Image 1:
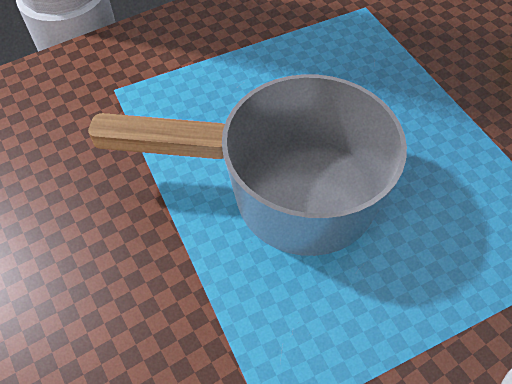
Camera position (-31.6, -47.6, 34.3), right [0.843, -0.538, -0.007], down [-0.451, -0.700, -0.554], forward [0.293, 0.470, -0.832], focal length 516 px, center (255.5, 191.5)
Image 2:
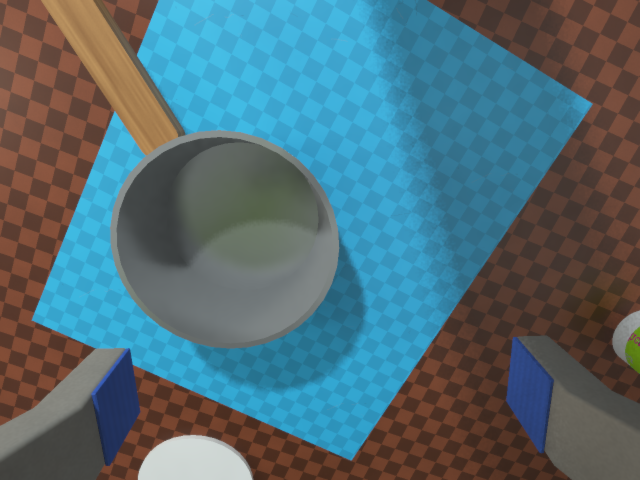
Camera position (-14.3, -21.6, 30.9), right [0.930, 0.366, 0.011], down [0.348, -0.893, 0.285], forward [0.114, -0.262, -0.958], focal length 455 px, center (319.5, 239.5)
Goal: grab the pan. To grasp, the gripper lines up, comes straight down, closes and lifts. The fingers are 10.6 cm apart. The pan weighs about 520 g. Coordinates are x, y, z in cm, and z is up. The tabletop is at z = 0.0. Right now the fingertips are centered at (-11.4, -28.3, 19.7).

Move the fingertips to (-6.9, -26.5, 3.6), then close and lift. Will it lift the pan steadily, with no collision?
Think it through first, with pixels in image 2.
Open fingertips: (311, 229) and (481, 224)
Their height above the table: 3.6 cm
Way in: clear.
The fingers overlap it by 3.1 cm from their tips.
Width at the pads: 0.7 cm
Once gripped, the pads press on it about 10° from head-on.
Weight: about 520 g
Center of mass: (232, 220), 6.2 cm horizontally from the middle of where it's gripped
The pads can hold that.
Answer: Yes.

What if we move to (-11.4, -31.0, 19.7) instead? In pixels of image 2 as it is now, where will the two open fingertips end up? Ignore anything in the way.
(112, 454) and (466, 443)

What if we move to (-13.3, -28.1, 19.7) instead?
(70, 351) and (452, 340)

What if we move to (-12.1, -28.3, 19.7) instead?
(111, 372) and (487, 361)

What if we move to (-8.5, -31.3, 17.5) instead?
(218, 437) and (517, 428)

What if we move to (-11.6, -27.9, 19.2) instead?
(138, 357) and (503, 346)

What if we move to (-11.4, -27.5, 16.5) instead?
(175, 309) and (482, 300)

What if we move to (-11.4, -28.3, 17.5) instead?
(158, 342) and (481, 333)
